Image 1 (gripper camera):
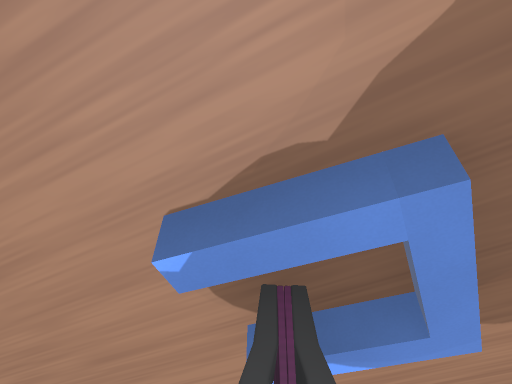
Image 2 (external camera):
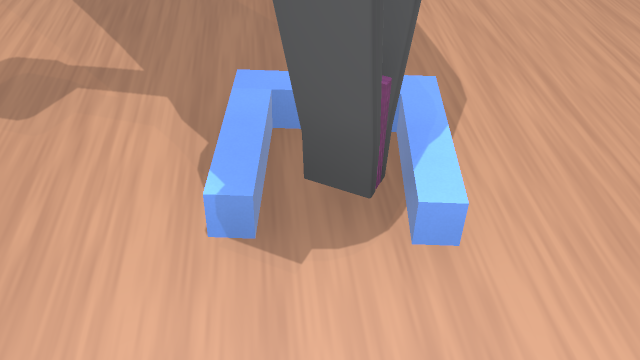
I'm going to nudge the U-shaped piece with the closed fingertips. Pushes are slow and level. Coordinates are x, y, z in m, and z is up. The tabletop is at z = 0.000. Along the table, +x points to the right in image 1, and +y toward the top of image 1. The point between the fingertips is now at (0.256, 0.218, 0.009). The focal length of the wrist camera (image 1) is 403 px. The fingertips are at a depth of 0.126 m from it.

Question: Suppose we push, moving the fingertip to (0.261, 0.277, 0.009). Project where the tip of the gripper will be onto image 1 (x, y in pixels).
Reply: (314, 150)

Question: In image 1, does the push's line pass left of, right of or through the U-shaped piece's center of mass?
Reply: Left of it

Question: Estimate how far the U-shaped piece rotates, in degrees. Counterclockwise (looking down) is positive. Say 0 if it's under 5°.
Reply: -27

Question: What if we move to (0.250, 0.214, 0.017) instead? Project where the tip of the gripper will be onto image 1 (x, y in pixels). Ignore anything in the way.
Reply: (262, 336)
